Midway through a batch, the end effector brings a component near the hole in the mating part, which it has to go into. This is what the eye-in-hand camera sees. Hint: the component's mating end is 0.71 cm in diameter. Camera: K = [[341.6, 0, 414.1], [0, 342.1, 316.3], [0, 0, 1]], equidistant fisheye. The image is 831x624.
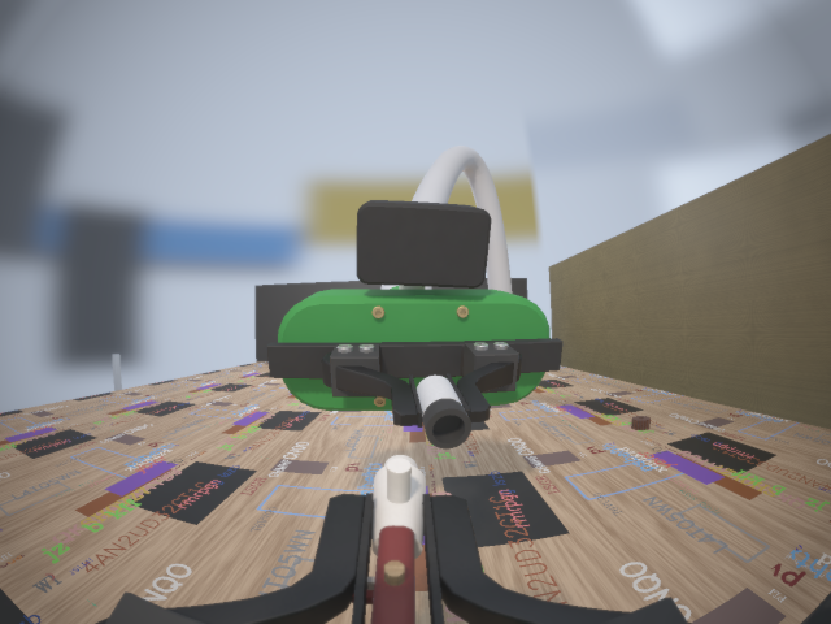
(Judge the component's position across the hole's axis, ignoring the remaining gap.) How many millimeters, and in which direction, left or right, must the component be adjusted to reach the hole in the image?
12.7 mm, right

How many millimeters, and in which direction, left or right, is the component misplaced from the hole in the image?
12.7 mm, left

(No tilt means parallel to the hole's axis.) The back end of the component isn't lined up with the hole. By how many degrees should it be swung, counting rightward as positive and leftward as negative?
+6°
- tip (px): (400, 467)
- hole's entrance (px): (449, 429)
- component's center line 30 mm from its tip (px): (395, 584)
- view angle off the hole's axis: 31°
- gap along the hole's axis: 11.0 mm
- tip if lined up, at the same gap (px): (458, 453)
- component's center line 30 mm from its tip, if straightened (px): (414, 579)
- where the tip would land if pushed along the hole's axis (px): (397, 441)
